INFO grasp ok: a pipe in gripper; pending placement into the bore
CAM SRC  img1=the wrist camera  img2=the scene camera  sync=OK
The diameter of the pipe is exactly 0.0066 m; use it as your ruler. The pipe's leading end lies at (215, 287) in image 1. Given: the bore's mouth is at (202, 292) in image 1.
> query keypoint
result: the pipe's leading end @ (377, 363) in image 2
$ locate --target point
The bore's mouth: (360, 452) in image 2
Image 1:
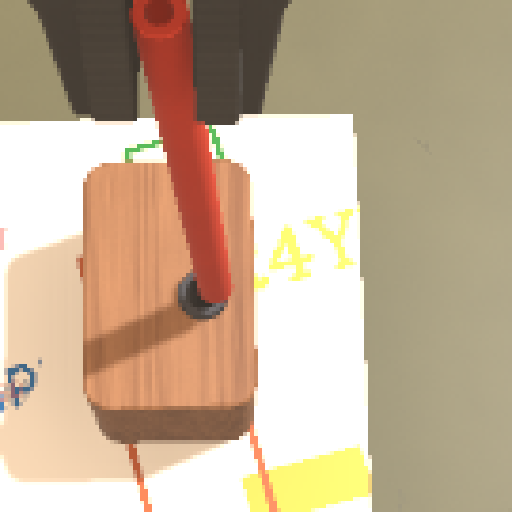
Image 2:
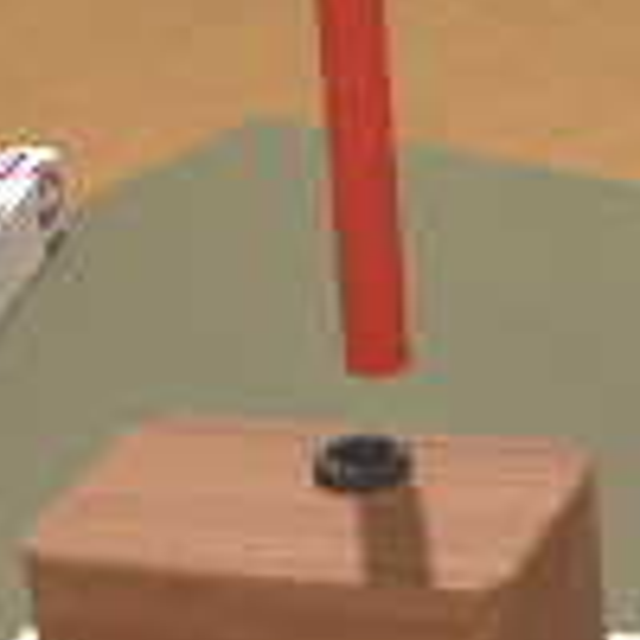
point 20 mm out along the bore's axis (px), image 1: (201, 261)
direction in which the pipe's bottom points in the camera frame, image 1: [0.08, 0.11, 0.99]
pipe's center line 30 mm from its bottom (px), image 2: (356, 86)
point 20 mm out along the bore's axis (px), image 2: (342, 270)
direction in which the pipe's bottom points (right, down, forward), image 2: [0.06, 0.84, 0.53]
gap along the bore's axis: 0.89 cm
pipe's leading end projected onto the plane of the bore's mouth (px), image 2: (385, 443)
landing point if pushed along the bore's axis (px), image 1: (215, 300)
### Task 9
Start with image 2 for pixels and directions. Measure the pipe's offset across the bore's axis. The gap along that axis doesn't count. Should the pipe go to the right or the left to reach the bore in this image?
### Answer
The left
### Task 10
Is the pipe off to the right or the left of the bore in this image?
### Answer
The right
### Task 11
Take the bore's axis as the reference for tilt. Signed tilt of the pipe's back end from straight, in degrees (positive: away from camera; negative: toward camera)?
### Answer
-3.3°
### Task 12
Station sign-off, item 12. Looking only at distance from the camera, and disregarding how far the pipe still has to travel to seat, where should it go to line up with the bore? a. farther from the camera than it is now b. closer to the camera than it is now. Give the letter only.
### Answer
b
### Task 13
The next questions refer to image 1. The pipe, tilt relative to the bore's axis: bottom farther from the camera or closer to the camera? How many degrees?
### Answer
farther, 2.4 degrees
